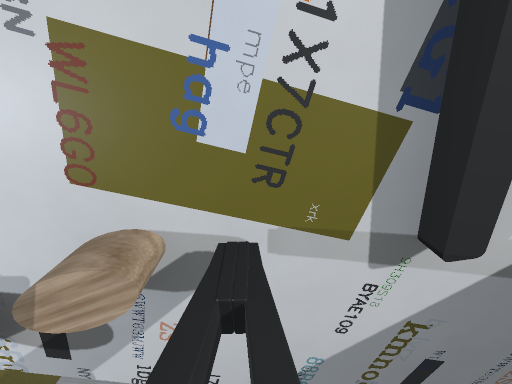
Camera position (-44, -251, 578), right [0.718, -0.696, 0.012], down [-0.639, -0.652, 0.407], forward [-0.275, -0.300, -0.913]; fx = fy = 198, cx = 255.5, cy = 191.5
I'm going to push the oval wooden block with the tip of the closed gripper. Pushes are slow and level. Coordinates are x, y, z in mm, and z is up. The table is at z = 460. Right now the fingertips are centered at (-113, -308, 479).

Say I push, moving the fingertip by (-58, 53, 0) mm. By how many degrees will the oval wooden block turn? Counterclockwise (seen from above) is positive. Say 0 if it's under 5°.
16

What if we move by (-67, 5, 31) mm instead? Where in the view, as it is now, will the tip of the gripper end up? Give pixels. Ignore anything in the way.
(149, 350)

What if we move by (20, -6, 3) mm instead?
(268, 247)

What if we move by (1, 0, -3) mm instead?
(239, 252)

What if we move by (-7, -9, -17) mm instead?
(242, 251)

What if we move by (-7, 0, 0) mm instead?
(230, 262)

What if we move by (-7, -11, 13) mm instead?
(242, 287)
